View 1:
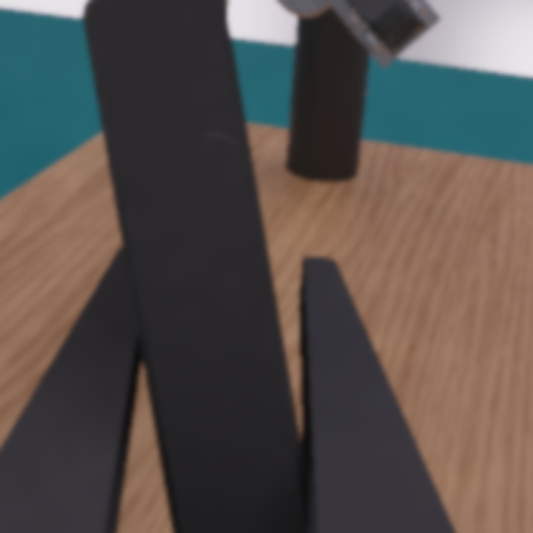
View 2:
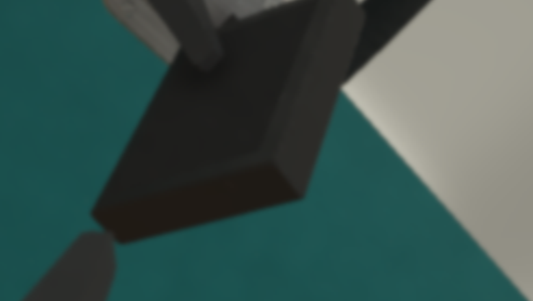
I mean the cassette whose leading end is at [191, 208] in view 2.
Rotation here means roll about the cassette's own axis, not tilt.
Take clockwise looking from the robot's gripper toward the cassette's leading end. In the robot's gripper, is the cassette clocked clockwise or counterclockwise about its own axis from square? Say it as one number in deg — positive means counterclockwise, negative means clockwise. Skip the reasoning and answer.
+13
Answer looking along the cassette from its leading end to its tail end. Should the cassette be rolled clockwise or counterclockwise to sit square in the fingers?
counterclockwise
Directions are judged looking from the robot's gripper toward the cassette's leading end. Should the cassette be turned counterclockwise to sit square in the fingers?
no
